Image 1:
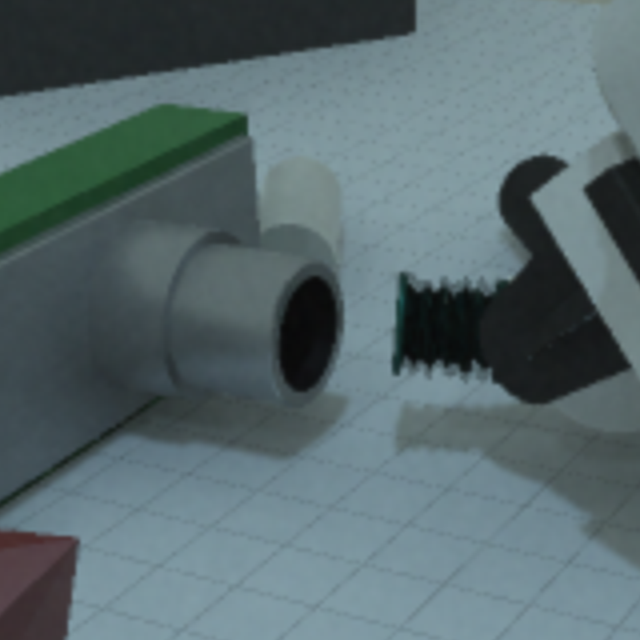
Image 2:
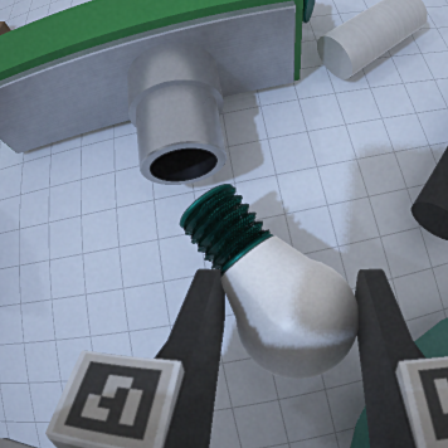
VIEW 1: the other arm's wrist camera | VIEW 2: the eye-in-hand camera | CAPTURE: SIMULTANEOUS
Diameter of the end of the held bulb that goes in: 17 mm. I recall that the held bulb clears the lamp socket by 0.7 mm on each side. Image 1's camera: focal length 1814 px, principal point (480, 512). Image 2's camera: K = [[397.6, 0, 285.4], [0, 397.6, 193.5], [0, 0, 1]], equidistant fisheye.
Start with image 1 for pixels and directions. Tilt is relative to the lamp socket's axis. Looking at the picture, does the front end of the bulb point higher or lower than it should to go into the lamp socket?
lower
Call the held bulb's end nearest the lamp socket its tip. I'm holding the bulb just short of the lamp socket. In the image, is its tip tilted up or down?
Down
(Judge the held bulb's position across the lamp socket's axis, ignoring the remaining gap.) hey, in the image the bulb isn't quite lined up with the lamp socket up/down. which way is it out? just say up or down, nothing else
up
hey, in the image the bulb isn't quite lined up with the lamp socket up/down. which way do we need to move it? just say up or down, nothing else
down
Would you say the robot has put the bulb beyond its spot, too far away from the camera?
Yes
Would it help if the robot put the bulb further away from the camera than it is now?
No
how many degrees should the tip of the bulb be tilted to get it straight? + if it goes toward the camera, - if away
-26°
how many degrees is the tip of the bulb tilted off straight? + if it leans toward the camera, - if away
+26°
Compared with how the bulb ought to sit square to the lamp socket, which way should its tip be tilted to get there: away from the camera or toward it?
Away from the camera
